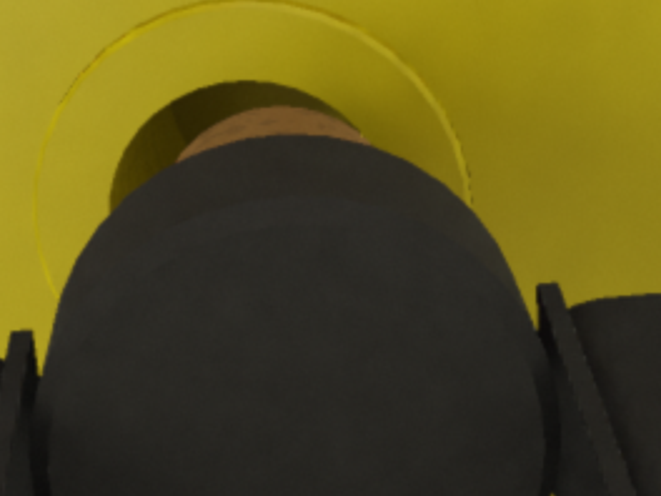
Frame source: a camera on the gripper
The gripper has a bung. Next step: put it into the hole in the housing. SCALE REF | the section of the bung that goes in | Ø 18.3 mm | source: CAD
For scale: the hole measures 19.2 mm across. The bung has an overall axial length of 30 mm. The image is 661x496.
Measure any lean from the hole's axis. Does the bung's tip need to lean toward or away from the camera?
It needs to lean toward the camera.

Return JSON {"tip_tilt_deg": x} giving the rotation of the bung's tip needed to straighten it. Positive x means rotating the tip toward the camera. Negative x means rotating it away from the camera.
{"tip_tilt_deg": 2}

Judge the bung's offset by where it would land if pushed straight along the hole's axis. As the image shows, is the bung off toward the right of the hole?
Yes

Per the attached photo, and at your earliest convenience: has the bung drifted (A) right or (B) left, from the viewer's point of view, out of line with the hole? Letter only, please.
A

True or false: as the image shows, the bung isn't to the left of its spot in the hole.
True

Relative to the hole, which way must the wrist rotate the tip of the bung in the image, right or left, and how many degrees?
Right, 6 degrees

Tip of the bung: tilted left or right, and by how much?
Left by 6°

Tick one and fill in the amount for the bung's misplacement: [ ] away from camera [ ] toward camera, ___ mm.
Toward camera, 1.2 mm

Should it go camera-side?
No.
